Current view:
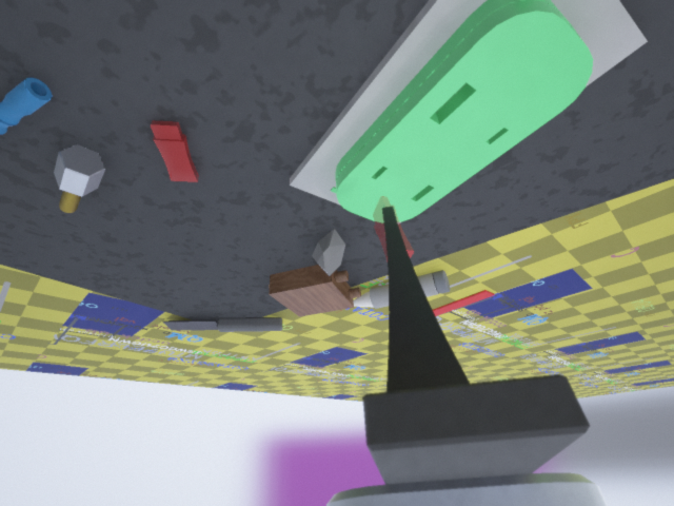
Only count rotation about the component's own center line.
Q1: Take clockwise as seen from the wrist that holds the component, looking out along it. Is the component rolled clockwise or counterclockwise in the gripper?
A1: clockwise
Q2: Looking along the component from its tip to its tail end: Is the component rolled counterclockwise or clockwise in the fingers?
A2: counterclockwise
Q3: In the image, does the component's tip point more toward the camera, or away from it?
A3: away
